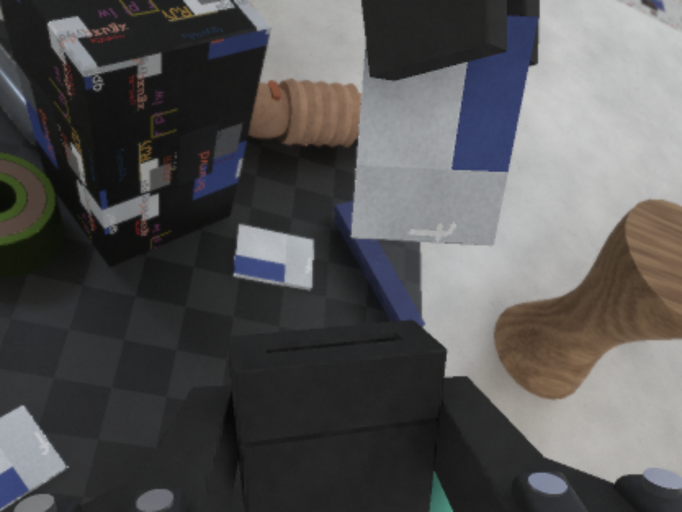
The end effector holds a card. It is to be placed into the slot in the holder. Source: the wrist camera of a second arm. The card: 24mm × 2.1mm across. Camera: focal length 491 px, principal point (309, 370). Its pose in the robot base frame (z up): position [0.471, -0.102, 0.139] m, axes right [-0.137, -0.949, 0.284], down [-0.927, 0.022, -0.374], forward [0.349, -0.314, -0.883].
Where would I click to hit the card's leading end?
(421, 241)
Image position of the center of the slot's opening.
(333, 342)
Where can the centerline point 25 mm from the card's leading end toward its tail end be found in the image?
(443, 71)
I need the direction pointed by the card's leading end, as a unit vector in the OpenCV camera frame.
[-0.04, 0.91, 0.42]
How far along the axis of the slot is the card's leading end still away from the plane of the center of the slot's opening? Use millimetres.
17.5 mm
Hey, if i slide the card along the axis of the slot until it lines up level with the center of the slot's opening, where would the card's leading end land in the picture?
(413, 335)
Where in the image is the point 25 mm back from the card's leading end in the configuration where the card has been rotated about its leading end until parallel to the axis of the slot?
(433, 71)
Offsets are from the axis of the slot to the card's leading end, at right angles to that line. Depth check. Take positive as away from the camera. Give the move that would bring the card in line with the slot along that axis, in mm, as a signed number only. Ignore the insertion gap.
-4.4
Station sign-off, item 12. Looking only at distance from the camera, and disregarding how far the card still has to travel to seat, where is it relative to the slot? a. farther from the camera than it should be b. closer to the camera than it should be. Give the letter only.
a
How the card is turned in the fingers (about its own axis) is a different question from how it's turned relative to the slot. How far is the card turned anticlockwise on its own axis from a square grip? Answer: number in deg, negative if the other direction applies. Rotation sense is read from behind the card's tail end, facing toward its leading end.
29
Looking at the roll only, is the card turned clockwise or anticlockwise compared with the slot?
clockwise
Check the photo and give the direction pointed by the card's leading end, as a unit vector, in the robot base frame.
[-0.69, -0.08, -0.72]
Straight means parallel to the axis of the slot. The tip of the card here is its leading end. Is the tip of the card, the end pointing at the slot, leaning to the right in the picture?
No
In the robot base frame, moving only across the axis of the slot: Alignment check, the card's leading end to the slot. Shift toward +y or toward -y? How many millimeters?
+y, 15.1 mm
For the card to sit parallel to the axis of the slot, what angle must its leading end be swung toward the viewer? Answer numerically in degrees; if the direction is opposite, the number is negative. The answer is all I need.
-1
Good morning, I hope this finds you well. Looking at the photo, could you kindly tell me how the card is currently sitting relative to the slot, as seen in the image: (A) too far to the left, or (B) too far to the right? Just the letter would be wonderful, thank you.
B
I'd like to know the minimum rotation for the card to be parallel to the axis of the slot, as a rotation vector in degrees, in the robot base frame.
[-3, 0, 2]
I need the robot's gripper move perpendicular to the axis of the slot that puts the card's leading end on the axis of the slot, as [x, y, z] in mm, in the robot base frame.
[0.1, 15.1, -3.0]
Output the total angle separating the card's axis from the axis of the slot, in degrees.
4 deg
